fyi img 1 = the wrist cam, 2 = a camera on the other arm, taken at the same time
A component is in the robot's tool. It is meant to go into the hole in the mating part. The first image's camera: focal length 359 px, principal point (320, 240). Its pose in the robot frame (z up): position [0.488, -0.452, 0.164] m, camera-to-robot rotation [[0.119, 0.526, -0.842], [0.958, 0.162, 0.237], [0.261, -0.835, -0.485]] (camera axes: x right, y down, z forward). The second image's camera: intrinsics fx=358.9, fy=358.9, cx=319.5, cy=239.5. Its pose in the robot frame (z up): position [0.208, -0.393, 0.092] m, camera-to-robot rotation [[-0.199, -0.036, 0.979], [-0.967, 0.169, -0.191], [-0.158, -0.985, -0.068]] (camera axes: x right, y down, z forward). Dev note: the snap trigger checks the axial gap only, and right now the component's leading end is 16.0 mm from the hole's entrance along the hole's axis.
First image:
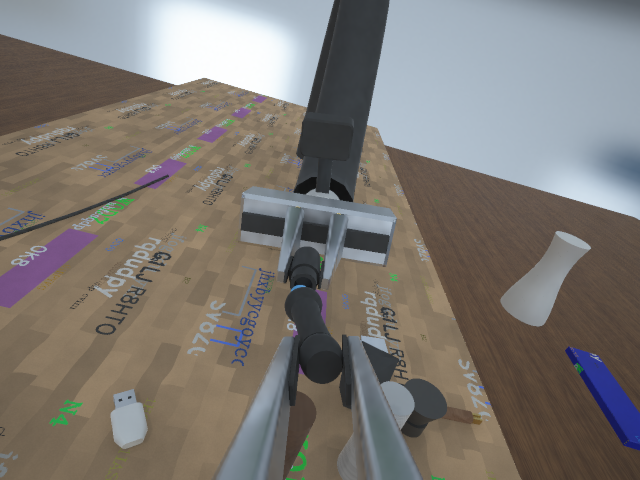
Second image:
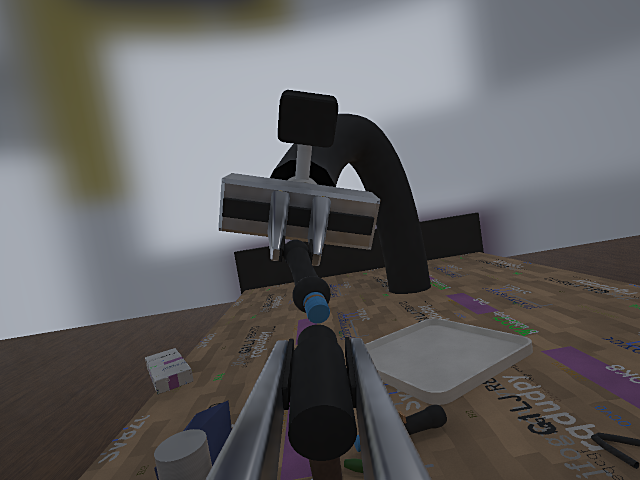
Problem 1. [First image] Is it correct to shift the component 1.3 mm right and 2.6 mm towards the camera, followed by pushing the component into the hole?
Not yet. That move goes the wrong way. Tilt the component's rear end 10° left and 6° away from the camera, pivoting on its tip. Move the component 1.3 mm right and 2.6 mm away from the camera. Then slide it straight in.
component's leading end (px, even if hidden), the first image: (299, 293)
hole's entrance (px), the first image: (303, 285)
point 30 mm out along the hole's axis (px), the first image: (299, 312)
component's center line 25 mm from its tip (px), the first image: (306, 314)
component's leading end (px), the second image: (319, 314)
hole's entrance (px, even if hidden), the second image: (317, 341)
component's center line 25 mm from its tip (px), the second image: (307, 284)
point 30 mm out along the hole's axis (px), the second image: (315, 304)
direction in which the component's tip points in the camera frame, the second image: [0.21, 0.37, -0.90]
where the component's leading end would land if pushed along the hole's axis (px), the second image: (320, 335)
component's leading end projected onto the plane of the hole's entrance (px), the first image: (301, 280)
